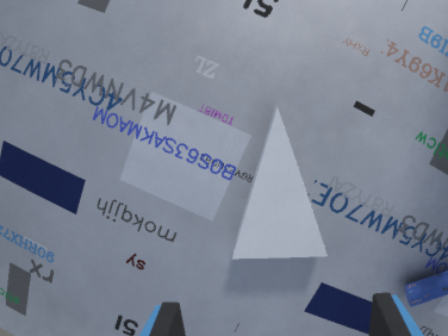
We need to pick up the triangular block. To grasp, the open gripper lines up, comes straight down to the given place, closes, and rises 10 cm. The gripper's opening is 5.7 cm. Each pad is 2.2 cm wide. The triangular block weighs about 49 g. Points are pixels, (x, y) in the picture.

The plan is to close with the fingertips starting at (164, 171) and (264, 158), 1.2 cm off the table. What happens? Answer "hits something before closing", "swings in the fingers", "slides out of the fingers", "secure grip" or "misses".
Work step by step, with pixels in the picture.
Way in: a finger hits the triangular block at (267, 185).
Answer: hits something before closing
